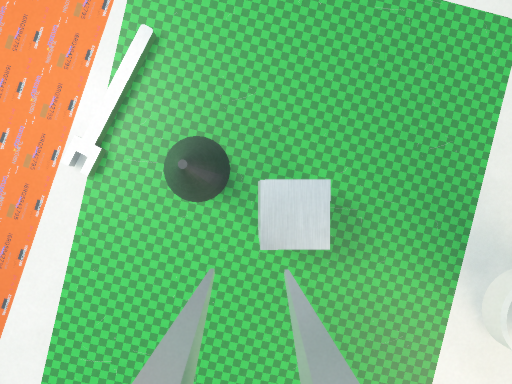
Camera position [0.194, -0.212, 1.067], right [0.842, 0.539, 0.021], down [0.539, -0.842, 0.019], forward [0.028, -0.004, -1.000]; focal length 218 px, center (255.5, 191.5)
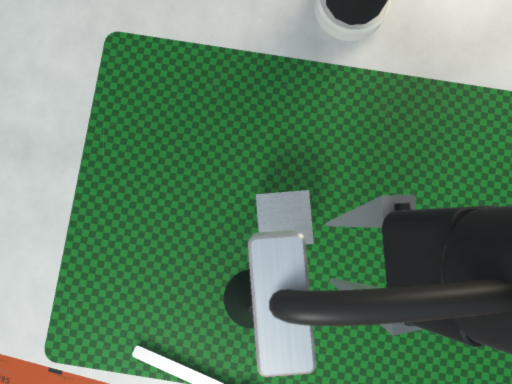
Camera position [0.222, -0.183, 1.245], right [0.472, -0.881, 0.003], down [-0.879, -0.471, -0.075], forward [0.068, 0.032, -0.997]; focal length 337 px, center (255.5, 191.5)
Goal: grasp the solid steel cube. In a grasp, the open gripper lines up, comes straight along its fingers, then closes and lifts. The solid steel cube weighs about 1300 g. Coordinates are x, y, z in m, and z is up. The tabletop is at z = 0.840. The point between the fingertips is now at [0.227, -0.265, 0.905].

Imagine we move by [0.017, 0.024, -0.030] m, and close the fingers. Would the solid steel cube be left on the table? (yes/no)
yes

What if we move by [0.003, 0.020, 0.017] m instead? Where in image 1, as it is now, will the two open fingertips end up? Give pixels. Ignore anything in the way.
[230, 256] and [307, 258]

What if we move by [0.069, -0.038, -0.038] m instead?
[262, 329] and [317, 329]
